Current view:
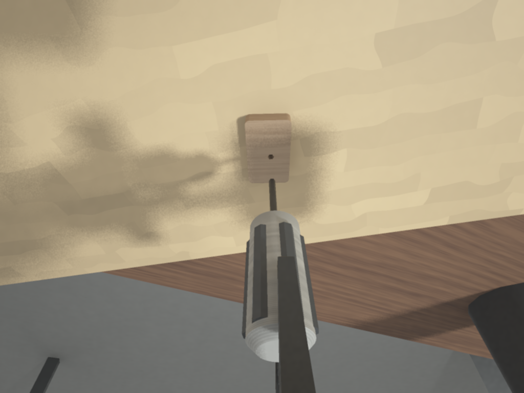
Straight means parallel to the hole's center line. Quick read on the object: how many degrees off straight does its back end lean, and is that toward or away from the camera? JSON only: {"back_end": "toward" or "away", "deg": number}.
{"back_end": "toward", "deg": 3}
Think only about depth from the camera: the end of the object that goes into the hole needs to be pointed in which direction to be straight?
Toward the camera
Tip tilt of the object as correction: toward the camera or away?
As correction, the tip should be tilted 3° toward the camera.
